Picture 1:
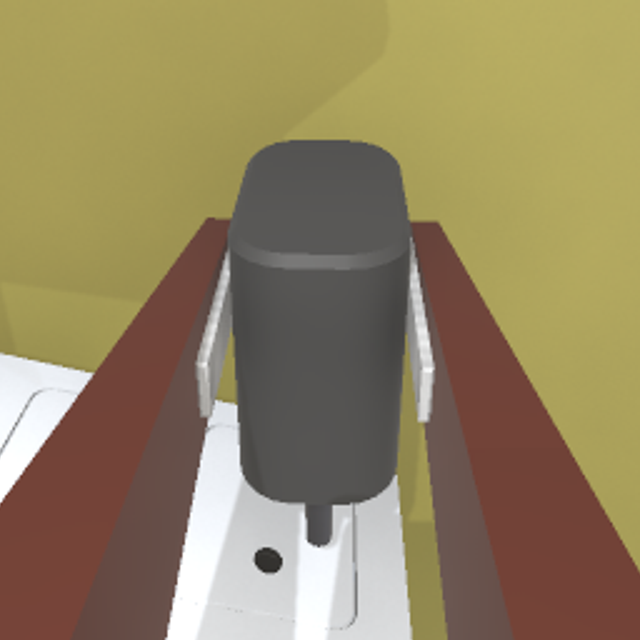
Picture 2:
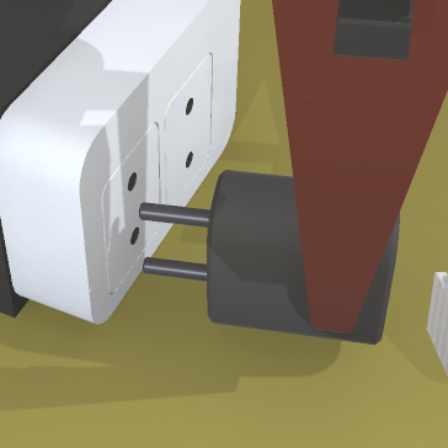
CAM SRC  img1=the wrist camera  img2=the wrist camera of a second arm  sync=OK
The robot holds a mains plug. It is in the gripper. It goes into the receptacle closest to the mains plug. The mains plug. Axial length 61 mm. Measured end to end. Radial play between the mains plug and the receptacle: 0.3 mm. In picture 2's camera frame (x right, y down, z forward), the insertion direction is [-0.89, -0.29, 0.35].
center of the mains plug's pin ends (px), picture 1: (320,491)

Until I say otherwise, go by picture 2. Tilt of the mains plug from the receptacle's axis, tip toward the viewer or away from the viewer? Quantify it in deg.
9° toward

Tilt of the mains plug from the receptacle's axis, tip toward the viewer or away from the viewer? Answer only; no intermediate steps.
toward
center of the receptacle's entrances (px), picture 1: (272,514)
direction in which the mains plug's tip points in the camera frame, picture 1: [0.00, 0.91, 0.42]
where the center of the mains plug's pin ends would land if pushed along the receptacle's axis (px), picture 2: (120,231)
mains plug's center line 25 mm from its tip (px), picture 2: (241,250)
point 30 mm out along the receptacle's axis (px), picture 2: (242,244)

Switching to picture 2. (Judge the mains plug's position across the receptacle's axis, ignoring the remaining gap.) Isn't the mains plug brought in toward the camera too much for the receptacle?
Yes

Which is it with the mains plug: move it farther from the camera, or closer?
Move it farther from the camera, 3.8 mm.
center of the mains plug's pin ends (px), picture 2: (142,238)

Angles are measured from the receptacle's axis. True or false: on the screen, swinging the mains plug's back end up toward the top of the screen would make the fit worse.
True

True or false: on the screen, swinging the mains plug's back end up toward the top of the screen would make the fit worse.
True

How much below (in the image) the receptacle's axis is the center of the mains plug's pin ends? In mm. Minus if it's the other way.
+6.3

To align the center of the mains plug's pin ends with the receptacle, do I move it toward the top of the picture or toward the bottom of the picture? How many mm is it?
6.3 mm up
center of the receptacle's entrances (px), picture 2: (133,209)
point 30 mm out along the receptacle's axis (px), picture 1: (313,386)
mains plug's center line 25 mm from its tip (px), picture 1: (320,382)
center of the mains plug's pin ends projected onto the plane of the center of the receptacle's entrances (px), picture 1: (312,515)
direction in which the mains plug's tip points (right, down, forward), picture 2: [-0.98, -0.11, 0.19]

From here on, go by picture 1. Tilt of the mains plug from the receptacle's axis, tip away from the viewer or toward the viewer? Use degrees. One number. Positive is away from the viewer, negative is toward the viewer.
+4
